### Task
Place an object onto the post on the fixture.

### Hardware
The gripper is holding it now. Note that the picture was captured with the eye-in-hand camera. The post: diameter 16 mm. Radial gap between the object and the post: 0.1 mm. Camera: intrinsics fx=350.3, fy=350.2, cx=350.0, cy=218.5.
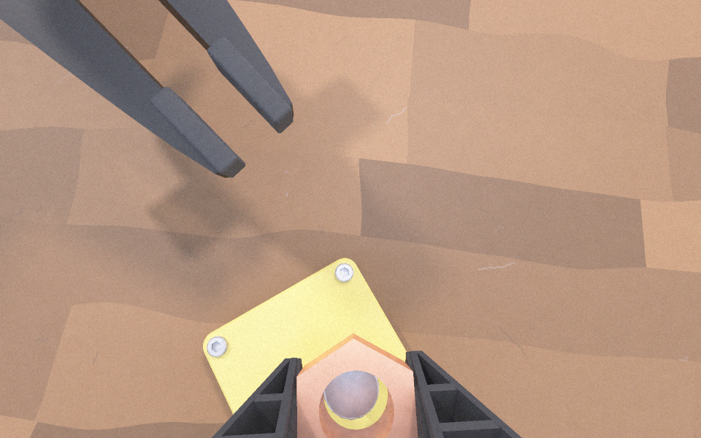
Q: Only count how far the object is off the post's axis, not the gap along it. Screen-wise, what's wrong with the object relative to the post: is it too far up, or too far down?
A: It's too far up on the screen.

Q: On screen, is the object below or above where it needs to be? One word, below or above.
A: above

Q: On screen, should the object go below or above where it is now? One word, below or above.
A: below

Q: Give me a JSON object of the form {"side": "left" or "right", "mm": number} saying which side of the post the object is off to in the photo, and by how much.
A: {"side": "right", "mm": 0.8}

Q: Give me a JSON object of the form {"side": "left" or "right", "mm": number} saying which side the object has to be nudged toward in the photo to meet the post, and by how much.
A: {"side": "left", "mm": 0.8}

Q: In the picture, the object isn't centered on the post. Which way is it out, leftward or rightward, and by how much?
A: Rightward, 0.8 mm

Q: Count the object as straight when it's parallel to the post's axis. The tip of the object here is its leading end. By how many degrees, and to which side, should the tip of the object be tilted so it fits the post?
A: 2.2° to the left

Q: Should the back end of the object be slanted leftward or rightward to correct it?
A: It should be slanted rightward.
